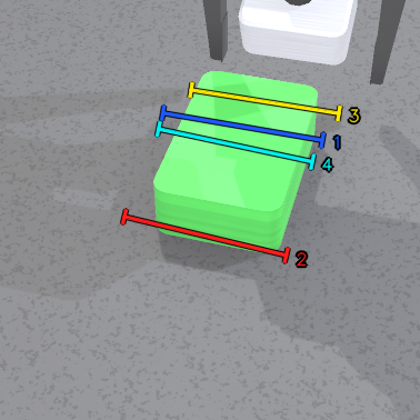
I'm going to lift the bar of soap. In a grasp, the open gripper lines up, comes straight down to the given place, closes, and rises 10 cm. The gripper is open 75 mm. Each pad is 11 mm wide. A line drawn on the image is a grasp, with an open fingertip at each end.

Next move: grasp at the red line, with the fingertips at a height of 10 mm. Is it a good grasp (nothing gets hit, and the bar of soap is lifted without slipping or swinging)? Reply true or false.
false
